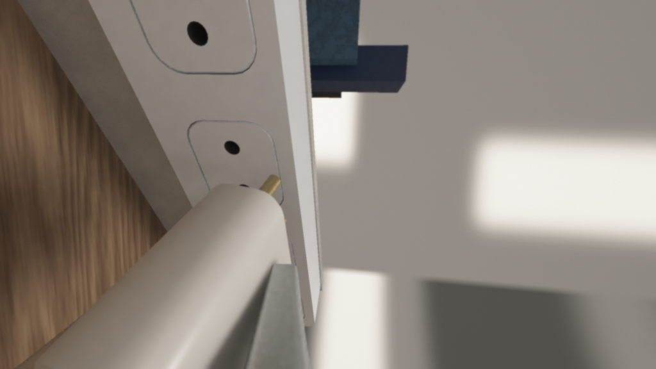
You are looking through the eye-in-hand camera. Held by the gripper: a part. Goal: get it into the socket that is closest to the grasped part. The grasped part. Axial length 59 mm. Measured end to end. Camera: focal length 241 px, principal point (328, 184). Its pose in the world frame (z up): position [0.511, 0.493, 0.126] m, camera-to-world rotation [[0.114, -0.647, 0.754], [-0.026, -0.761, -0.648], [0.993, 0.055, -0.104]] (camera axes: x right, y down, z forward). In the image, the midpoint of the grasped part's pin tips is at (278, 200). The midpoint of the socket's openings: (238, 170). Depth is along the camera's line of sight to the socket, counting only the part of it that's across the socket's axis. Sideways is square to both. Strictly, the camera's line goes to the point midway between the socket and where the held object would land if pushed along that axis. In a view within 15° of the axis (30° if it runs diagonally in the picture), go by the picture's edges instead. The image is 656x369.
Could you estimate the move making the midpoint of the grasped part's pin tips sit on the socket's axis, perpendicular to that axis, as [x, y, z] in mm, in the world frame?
[0.3, 6.4, -16.8]

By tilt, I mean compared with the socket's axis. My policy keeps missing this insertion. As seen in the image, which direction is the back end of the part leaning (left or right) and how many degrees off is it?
Left, 7.1 degrees

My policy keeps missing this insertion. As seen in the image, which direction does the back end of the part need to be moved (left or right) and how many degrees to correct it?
Right, 7.1 degrees

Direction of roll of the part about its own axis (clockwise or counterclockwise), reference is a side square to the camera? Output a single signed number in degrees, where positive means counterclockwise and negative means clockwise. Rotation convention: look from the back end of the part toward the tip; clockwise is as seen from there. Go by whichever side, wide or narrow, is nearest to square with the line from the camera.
30.1

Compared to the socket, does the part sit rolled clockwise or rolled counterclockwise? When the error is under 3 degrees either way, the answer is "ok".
ok

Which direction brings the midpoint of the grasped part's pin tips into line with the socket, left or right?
left

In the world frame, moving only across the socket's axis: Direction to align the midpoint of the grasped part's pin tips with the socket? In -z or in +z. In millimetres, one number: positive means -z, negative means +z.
16.8

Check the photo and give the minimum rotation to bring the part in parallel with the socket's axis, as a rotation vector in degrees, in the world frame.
[0, 8, 1]
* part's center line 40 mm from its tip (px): (207, 312)
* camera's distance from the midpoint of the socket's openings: 9.6 cm
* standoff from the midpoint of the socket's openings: 8.4 mm
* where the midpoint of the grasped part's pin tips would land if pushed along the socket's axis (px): (284, 185)
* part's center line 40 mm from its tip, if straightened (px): (230, 318)
